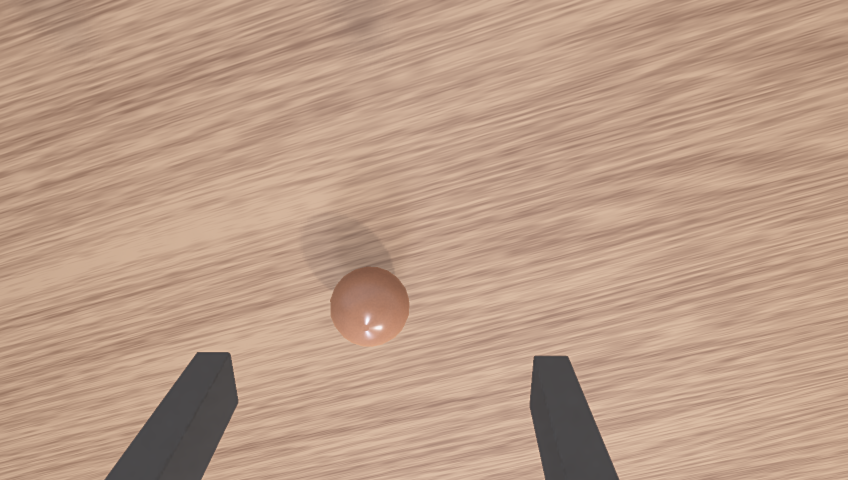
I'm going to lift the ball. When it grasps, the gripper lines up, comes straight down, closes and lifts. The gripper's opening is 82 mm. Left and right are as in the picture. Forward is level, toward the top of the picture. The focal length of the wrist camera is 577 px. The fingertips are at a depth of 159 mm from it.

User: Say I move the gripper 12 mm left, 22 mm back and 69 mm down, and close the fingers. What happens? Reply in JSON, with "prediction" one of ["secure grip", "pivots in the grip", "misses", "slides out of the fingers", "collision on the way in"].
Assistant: {"prediction": "secure grip"}
